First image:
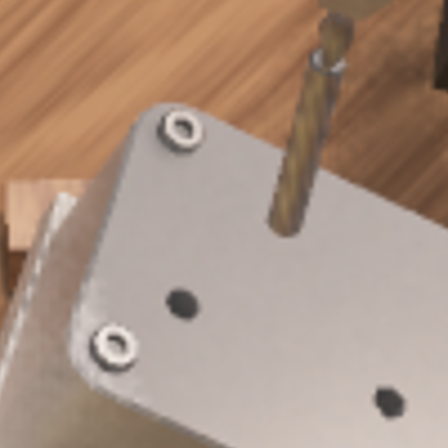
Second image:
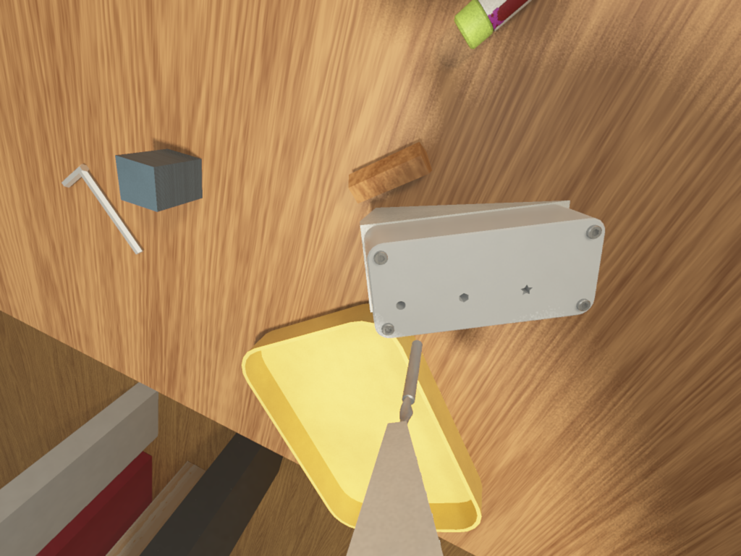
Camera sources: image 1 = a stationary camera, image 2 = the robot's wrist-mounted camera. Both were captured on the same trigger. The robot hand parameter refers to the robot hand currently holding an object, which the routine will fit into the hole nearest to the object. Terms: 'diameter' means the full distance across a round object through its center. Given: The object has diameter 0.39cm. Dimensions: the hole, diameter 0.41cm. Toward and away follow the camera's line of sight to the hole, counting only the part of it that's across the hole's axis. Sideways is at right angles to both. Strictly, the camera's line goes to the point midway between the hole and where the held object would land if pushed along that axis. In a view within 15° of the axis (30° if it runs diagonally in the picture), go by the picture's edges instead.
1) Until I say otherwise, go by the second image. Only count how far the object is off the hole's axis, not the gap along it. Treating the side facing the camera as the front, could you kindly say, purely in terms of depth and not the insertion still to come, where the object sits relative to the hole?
Behind it

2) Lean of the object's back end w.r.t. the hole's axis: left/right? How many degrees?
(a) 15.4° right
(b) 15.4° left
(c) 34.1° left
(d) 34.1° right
b

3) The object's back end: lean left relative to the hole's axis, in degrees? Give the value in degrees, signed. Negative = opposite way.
15.4
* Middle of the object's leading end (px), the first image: (284, 225)
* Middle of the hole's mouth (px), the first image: (182, 304)
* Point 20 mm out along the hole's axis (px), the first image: (253, 218)
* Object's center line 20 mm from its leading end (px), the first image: (314, 112)
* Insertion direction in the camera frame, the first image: [-0.33, 0.59, 0.74]
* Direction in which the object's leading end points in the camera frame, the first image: [-0.07, 0.68, 0.73]
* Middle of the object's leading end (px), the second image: (417, 343)
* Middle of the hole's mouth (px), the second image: (400, 305)
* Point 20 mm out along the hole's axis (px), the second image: (408, 330)
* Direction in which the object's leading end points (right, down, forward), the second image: [0.21, -0.41, 0.89]
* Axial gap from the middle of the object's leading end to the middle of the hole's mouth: 25.0 mm
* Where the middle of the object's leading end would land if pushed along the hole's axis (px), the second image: (406, 311)
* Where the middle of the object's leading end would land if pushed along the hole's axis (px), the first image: (194, 333)
